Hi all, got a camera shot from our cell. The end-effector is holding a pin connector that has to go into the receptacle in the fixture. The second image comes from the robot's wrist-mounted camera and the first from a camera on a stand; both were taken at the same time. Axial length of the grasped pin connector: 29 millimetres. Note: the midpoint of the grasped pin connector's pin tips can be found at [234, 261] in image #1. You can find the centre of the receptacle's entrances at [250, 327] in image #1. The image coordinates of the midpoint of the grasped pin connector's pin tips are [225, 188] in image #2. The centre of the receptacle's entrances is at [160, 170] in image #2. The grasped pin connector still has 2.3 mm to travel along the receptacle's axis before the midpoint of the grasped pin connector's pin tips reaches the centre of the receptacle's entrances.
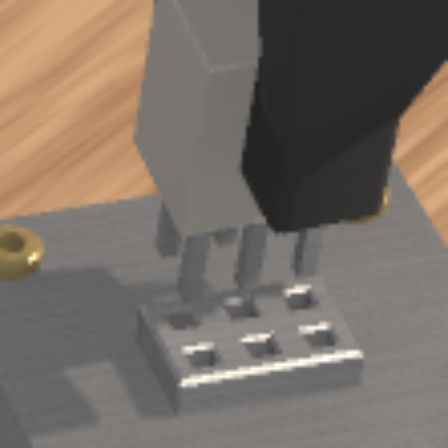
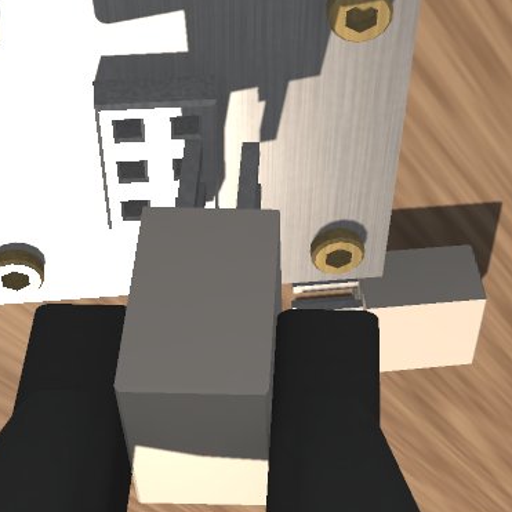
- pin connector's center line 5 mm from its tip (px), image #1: [242, 218]
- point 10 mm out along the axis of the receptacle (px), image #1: [259, 228]
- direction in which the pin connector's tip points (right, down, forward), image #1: [-0.10, 0.65, 0.76]
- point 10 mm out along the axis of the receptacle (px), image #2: [166, 250]
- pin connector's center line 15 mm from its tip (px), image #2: [212, 314]
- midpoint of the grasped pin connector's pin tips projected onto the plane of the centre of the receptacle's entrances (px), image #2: [223, 170]
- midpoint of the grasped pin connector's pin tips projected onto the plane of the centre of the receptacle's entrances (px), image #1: [233, 283]
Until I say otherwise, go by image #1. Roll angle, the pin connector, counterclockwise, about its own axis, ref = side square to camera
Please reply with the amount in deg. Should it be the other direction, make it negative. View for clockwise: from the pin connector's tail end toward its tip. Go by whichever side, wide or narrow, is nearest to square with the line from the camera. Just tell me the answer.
28
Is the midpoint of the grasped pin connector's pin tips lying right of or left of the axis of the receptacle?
left
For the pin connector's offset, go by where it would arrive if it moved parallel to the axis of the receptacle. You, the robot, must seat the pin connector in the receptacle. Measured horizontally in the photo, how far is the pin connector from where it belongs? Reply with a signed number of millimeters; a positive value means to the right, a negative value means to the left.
-1.8 mm
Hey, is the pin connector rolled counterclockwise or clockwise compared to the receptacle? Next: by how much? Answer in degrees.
2 deg counterclockwise
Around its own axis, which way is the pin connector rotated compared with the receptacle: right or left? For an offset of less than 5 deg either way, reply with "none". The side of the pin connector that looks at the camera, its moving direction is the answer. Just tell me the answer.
none
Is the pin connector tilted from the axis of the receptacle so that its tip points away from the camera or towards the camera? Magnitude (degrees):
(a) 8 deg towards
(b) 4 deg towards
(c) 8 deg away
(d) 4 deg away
c
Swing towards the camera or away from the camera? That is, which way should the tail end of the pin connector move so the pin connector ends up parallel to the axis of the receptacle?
away
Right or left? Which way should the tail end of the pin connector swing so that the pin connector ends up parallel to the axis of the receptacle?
left
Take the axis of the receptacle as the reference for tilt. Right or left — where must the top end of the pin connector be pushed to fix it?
It must be pushed to the left.
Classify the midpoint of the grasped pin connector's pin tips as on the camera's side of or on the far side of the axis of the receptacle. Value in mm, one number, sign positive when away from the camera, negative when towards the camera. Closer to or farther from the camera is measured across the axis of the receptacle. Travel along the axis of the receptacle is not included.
5.5
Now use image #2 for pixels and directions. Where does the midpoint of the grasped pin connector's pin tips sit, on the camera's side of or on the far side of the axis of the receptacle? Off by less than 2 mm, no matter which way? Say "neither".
neither
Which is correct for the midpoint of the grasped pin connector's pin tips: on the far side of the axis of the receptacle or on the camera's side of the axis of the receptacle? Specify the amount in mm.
0.8 mm to the far side
